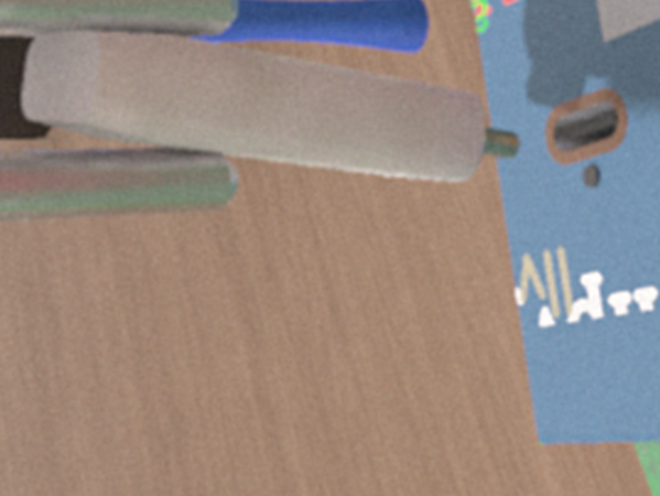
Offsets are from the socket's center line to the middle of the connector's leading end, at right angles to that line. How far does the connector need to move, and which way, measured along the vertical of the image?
1.3 mm toward the top
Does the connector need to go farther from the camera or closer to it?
Closer to the camera, by 5.8 mm.
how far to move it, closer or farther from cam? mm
closer, 5.8 mm
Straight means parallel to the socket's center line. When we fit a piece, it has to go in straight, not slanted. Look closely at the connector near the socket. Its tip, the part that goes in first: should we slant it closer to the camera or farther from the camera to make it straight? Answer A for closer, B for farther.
A
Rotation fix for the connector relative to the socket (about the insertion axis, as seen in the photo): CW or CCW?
CCW
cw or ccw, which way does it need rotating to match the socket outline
ccw
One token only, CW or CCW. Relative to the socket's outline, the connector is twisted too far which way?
CW
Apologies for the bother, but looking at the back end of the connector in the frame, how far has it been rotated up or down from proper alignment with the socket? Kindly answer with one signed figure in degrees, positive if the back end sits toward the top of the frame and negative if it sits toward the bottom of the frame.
+7°
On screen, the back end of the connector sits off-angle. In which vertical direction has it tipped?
Up
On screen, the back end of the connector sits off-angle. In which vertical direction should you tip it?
Down
